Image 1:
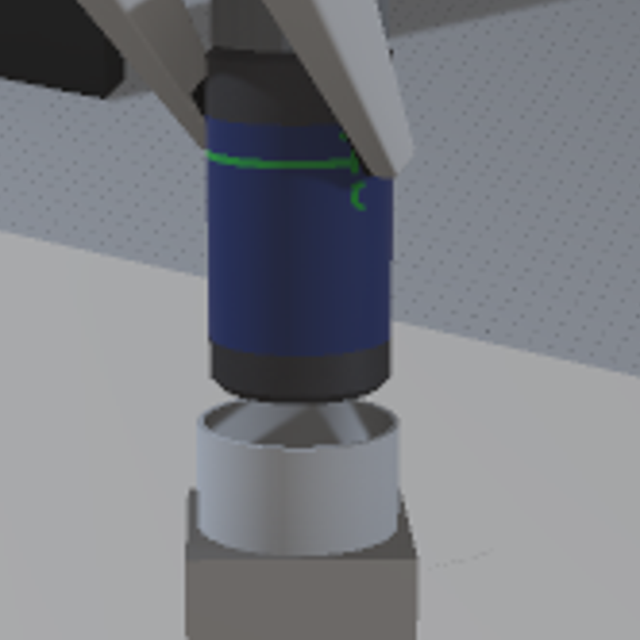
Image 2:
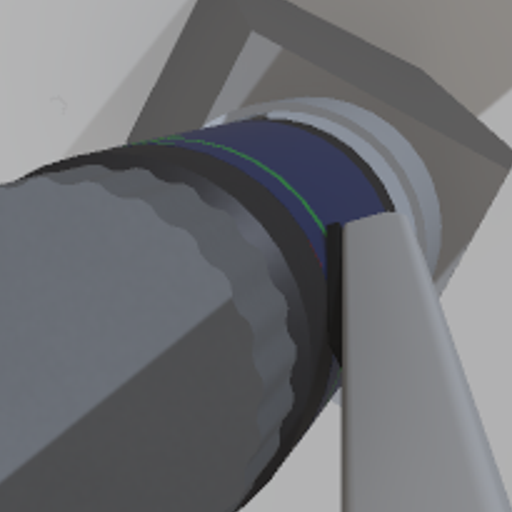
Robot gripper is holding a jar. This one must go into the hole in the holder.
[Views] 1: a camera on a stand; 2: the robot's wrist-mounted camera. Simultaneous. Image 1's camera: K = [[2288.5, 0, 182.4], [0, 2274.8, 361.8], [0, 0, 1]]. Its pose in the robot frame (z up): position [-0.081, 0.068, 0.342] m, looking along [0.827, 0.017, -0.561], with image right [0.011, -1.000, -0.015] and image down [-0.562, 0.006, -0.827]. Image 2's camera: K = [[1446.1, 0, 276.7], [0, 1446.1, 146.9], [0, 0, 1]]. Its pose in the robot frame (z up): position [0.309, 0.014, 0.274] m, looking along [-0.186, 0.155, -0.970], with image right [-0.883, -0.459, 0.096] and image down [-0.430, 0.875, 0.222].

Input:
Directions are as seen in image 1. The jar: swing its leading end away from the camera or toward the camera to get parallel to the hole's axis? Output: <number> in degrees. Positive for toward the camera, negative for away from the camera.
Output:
0
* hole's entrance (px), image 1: (298, 420)
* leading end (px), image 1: (300, 383)
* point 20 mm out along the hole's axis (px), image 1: (298, 317)
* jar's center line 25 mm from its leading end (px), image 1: (299, 252)
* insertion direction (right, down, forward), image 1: [0.01, 0.97, 0.25]
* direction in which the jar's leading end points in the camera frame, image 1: [0.02, 0.97, 0.25]
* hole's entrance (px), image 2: (282, 245)
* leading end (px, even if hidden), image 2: (272, 250)
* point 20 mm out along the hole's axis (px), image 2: (248, 268)
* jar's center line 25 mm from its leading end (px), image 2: (223, 282)
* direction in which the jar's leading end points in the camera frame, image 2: [0.21, -0.07, 0.97]
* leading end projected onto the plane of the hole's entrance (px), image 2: (284, 243)
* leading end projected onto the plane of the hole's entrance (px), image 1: (300, 420)

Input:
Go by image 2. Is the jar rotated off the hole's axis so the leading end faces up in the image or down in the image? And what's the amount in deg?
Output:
0°
